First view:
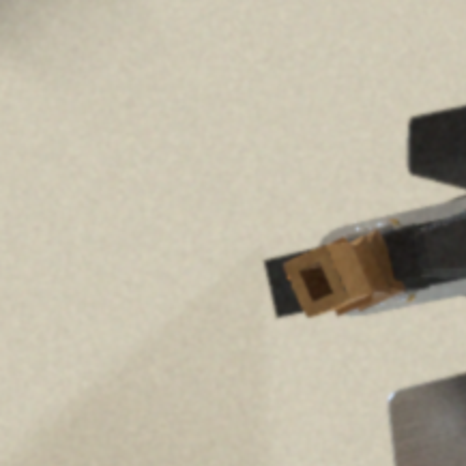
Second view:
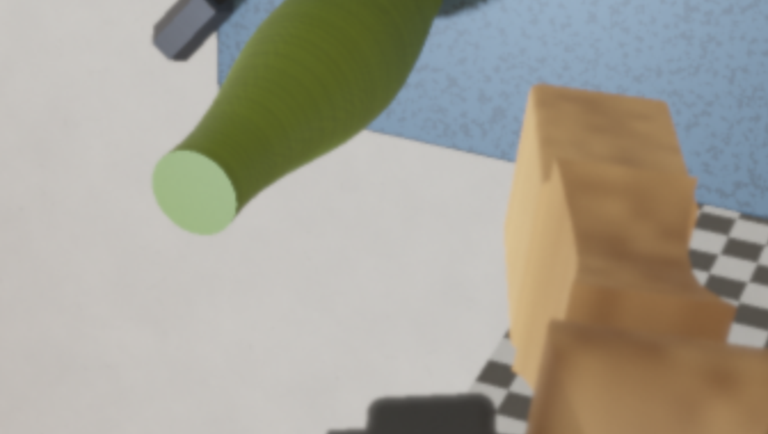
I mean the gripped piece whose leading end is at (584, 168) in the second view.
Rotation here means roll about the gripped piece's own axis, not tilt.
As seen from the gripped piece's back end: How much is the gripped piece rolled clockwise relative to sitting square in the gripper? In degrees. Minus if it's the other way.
12

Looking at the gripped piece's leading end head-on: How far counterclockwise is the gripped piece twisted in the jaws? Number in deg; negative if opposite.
12

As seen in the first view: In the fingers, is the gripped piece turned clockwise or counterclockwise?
Counterclockwise

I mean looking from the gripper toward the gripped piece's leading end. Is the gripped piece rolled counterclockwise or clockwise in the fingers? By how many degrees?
Clockwise, 12°

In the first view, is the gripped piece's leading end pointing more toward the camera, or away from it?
Toward
